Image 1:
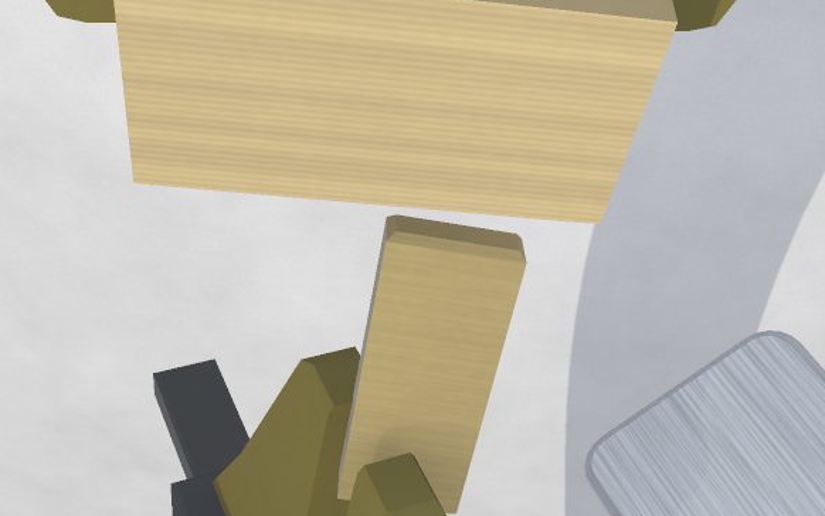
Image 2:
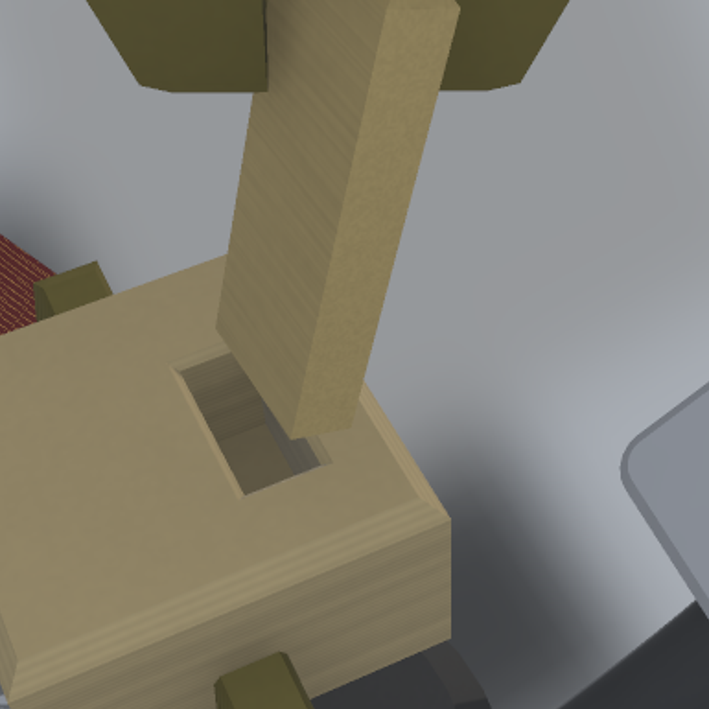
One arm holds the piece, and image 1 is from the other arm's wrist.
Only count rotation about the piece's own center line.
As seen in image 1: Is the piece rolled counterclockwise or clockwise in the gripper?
clockwise
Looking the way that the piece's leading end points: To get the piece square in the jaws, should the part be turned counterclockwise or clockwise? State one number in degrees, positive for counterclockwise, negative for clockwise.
-27
